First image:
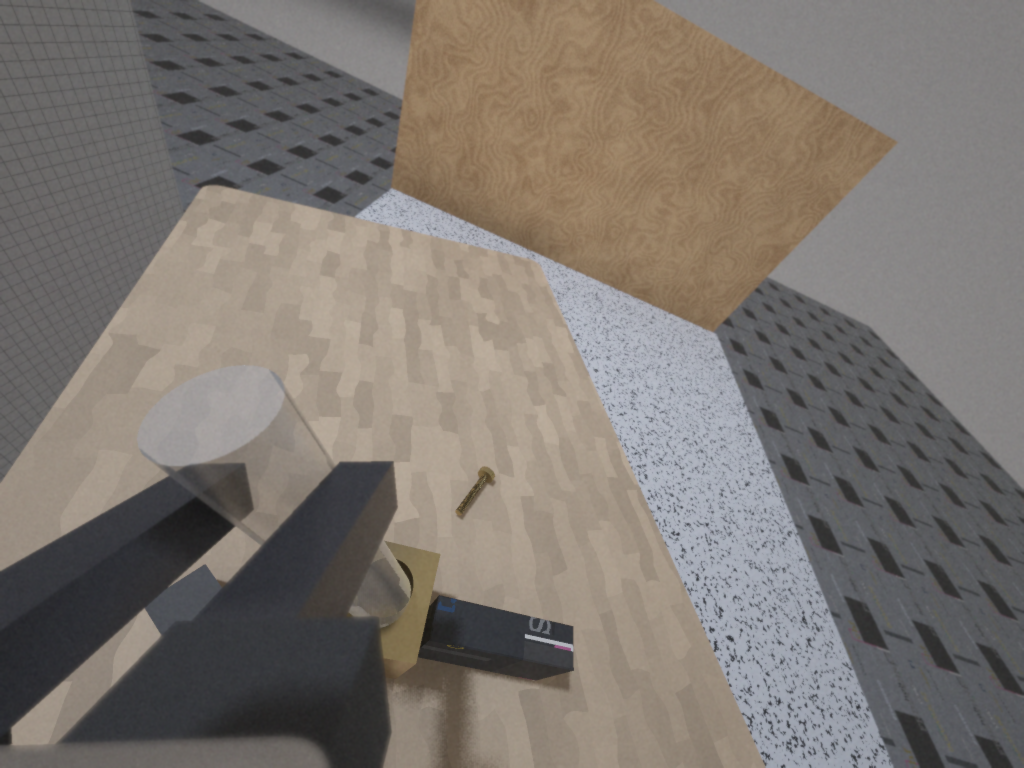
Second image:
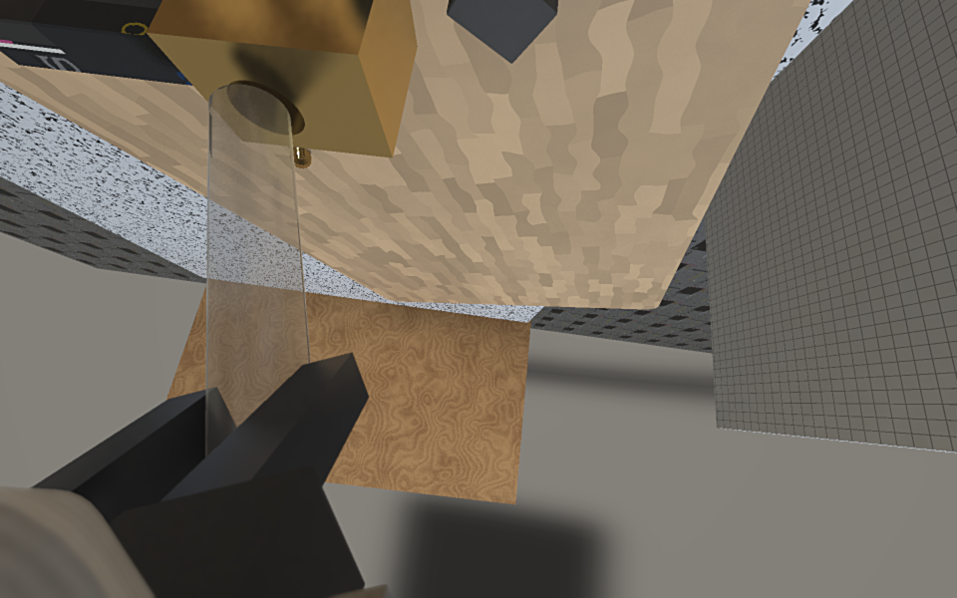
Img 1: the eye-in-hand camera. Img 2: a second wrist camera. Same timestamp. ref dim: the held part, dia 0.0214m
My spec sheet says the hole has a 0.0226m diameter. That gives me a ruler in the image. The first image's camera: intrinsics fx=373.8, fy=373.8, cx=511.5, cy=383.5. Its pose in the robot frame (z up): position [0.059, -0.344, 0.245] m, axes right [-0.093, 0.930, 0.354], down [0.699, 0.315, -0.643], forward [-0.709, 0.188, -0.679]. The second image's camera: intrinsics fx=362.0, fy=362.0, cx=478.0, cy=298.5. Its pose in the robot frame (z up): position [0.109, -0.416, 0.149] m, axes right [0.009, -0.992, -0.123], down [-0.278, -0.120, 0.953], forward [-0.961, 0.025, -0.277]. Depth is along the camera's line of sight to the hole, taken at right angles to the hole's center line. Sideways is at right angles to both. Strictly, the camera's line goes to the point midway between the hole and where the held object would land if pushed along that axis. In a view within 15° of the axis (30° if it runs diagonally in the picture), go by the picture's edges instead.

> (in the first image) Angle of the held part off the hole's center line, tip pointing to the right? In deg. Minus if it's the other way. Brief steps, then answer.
Tip at (383, 596)
50 mm back along its center line: (343, 552)
If it were straight, that would be at (403, 554)
The difference has a component of 59.2 px to the left
At about 3.44 px/mm, that's 59.2 / 3.44 = 17.2 mm
Its rear end leans asin(17.2 / 50) = 20° that way, so its tip points to the right
Final answer: 20

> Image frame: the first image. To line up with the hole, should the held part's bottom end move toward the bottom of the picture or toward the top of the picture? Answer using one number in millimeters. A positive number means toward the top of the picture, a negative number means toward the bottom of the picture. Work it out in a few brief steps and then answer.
Tip at (383, 596), hole at (386, 586)
Gap along the axis ≈ 6.3 mm
Pushed straight in, it lands at (381, 600)
Its miss has a component of 14.9 px toward the bottom of the picture
Scale that way ≈ 2.76 px/mm
Offset = 14.9 / 2.76 = 5.4 mm
Final answer: 5.4

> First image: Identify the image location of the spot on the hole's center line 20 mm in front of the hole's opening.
(392, 571)

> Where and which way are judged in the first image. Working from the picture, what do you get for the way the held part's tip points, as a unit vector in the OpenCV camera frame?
[-0.01, 0.68, 0.73]

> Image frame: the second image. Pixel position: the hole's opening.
(267, 110)

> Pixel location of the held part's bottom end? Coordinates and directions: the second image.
(251, 112)

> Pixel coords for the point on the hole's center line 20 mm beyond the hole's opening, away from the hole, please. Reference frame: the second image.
(249, 162)

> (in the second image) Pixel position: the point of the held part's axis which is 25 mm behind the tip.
(254, 180)

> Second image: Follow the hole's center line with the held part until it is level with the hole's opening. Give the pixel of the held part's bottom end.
(257, 96)

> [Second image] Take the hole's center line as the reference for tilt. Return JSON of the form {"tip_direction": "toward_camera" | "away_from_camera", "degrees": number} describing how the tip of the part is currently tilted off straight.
{"tip_direction": "away_from_camera", "degrees": 15}

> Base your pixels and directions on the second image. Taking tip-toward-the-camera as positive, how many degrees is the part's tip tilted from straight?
-15 degrees
